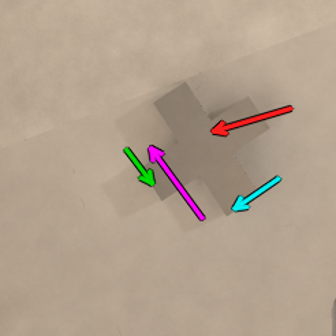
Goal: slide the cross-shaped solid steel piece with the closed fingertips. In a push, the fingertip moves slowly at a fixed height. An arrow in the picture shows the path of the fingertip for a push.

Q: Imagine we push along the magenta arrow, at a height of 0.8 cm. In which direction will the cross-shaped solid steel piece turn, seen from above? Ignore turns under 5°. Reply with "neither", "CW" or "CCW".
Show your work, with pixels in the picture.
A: The push goes from (202, 218) to (151, 148).
In the picture, it goes mostly up.
The center of mass is at (206, 147).
The push's line passes left of the center of mass.
Pushing up, left of the center of mass, turns it clockwise.
Answer: CW
